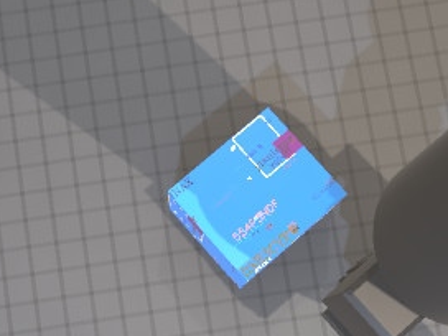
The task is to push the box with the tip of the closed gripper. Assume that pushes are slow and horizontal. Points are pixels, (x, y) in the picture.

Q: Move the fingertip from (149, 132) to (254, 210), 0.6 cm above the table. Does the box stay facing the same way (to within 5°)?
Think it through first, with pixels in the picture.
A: In the picture, it goes mostly right.
The center of mass is at (253, 201). Projected to the push's height, it's at (250, 207).
The push's line passes through the center of mass.
Pushing right, through the center of mass, slides it with almost no turn.
Answer: Yes.
